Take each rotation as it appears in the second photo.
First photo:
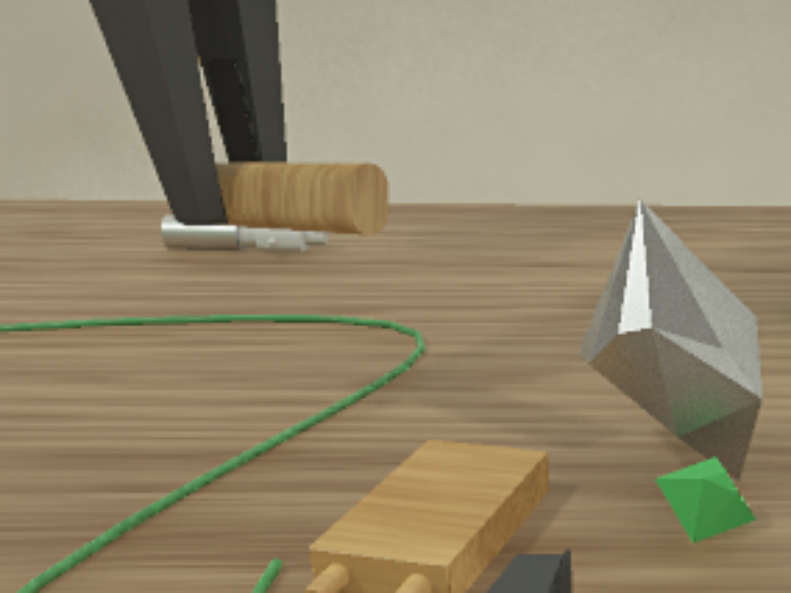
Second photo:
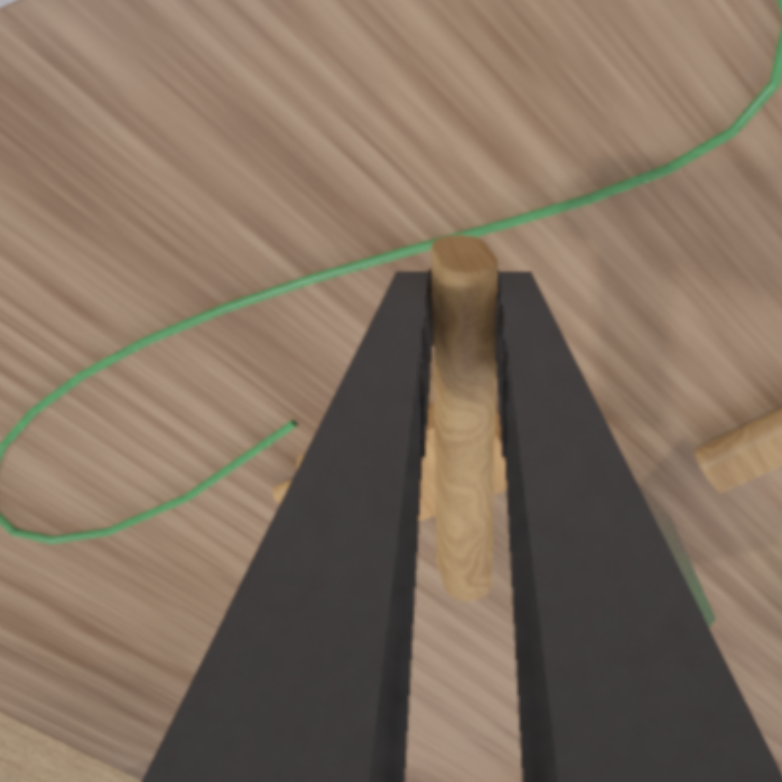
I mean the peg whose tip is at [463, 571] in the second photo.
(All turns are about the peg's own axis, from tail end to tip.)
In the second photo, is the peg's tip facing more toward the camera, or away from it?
Away
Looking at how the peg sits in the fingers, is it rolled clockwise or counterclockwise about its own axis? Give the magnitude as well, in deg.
Counterclockwise, 15.1 deg
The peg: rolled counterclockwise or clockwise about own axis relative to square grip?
Counterclockwise
